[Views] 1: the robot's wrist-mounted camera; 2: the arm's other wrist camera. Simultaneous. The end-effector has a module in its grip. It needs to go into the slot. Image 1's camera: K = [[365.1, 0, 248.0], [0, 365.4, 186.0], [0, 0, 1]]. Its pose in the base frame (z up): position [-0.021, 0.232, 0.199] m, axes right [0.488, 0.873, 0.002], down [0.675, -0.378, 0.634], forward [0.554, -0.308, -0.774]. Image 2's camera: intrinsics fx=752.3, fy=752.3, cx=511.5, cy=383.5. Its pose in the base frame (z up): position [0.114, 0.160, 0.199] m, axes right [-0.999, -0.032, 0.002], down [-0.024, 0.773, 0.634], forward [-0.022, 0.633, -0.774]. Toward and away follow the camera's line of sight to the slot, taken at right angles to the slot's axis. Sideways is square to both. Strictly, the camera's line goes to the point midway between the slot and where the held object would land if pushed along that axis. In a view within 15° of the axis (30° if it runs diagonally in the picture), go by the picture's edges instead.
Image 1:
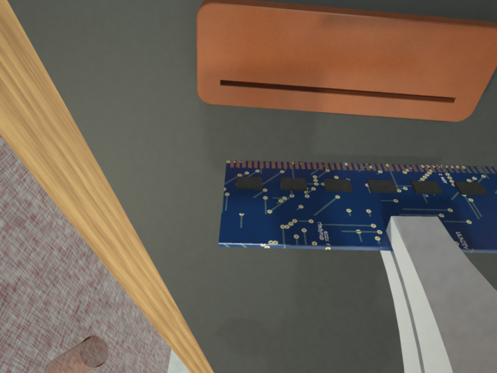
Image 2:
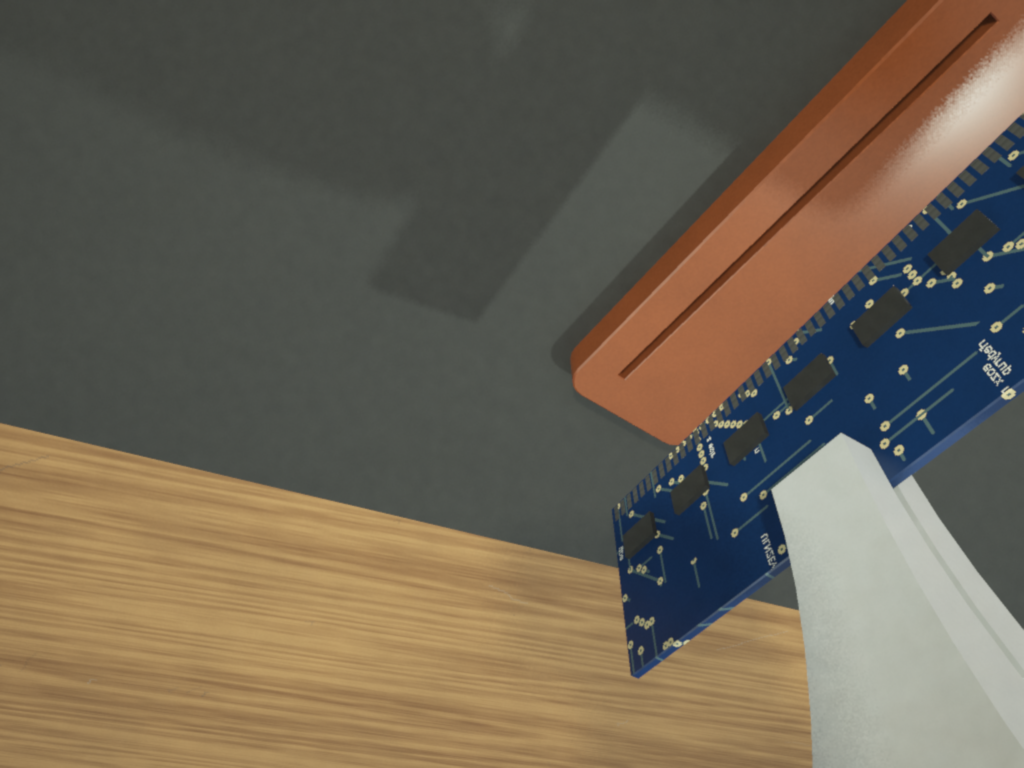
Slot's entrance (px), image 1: (339, 91)
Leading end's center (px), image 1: (370, 165)
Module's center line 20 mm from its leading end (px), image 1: (386, 205)
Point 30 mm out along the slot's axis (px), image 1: (356, 128)
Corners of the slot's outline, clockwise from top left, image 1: (225, 80), (452, 97), (449, 102), (225, 85)
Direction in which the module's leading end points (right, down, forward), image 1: [0.02, -0.66, 0.75]
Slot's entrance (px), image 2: (777, 226)
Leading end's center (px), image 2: (793, 338)
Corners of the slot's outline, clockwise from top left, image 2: (623, 370), (980, 23), (987, 31), (630, 374)
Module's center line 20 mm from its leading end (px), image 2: (831, 415)
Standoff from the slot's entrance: 4.12 cm
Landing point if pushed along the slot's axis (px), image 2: (736, 223)
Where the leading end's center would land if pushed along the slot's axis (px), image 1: (345, 109)
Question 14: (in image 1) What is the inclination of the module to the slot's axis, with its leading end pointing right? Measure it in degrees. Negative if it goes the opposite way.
2
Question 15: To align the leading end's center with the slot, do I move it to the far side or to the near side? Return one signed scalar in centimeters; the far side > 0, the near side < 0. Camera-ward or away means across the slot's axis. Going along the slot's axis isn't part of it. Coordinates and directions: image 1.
-0.88
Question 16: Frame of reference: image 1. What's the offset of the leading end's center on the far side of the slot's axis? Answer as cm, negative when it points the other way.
0.88
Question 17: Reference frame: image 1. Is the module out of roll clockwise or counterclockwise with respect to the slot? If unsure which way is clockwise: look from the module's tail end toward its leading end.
Counterclockwise
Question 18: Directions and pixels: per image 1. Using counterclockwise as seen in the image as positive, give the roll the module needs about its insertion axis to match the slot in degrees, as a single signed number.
-4
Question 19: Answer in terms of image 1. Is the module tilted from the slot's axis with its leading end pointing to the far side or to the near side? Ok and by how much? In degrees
Near side, 1°
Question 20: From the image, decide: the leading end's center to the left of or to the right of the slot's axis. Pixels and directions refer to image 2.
Left
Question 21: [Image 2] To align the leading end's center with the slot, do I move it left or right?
Right
